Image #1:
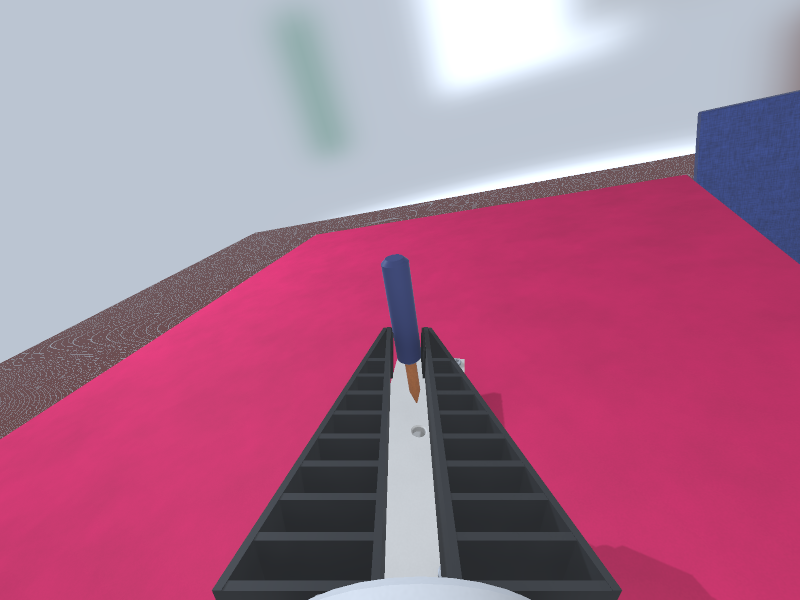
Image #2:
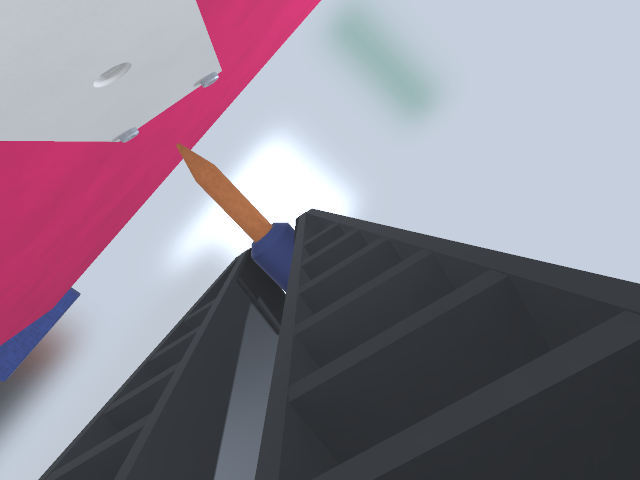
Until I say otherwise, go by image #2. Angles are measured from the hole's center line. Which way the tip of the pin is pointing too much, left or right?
It points too much to the left.
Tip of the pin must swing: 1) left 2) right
2
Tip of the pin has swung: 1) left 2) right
1
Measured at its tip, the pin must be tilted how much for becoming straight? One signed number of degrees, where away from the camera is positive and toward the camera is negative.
-2.8°
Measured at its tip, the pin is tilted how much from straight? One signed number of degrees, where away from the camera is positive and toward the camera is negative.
+2.8°
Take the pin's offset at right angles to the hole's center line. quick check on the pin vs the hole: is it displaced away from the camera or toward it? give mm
away from the camera, 2 mm
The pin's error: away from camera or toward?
Away from the camera.
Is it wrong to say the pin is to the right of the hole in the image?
No
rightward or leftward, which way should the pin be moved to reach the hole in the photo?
leftward
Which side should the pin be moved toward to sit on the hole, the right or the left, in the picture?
left
